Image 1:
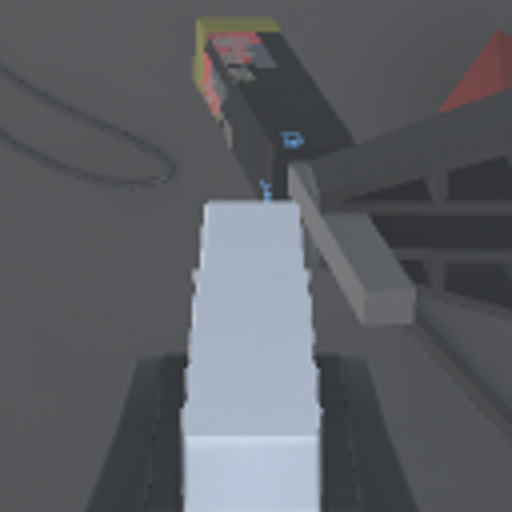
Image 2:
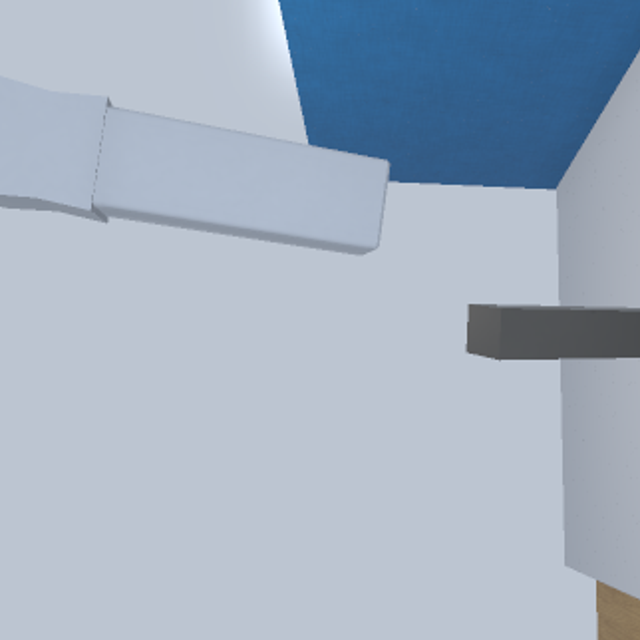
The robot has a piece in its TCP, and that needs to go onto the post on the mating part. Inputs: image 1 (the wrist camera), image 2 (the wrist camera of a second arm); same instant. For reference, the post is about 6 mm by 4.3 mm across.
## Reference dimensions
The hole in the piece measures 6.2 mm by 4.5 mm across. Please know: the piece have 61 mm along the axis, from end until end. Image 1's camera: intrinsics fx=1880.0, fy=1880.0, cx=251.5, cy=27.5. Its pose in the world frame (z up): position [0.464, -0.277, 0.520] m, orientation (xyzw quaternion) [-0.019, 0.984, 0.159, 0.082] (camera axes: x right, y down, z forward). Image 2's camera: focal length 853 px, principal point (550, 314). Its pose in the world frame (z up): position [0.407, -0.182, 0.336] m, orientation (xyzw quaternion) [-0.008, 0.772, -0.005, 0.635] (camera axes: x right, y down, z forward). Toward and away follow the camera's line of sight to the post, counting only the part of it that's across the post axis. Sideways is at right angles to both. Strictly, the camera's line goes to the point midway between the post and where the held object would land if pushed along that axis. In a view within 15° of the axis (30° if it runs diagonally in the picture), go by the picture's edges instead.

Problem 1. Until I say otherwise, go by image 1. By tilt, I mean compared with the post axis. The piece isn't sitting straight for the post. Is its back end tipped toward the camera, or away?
Toward
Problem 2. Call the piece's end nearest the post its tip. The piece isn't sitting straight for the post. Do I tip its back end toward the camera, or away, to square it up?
Away
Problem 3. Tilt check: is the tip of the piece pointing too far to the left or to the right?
right
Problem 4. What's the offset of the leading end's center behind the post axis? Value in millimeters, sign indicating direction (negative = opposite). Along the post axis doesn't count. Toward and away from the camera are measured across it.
-17.9
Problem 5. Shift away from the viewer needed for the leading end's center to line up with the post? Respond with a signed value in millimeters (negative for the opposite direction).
17.9
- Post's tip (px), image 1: (389, 307)
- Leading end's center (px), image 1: (251, 239)
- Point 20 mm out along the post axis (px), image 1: (441, 394)
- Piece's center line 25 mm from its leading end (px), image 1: (251, 321)
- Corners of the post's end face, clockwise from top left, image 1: (365, 291), (416, 289), (412, 323), (362, 325)
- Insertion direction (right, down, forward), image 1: [-0.20, -0.31, 0.93]
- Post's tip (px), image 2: (483, 331)
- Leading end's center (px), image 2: (376, 210)
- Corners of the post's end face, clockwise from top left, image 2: (468, 303), (501, 308), (499, 360), (466, 352)
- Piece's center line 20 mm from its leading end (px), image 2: (157, 172)
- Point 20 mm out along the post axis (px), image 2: (238, 330)
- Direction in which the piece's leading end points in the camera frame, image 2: [0.93, 0.13, 0.35]
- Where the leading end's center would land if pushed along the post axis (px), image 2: (407, 213)
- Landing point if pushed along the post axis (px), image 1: (245, 226)
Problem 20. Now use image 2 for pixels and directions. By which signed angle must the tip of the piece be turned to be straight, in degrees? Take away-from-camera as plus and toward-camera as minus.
+12°
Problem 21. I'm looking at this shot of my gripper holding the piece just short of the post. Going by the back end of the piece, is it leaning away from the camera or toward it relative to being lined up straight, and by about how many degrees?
Away from the camera, 12°
